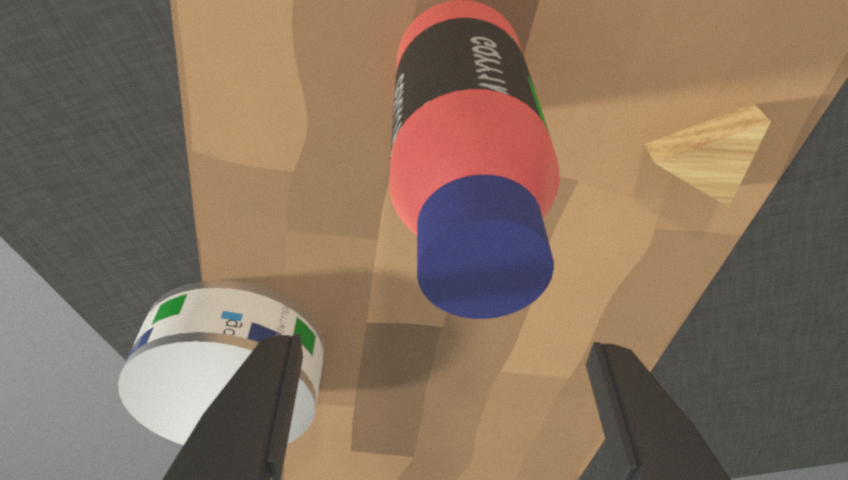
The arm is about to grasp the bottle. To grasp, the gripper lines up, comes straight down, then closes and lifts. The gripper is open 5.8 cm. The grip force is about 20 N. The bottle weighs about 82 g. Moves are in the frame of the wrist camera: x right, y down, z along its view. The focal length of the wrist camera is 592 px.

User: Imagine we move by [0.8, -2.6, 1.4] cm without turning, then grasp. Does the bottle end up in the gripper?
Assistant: Yes
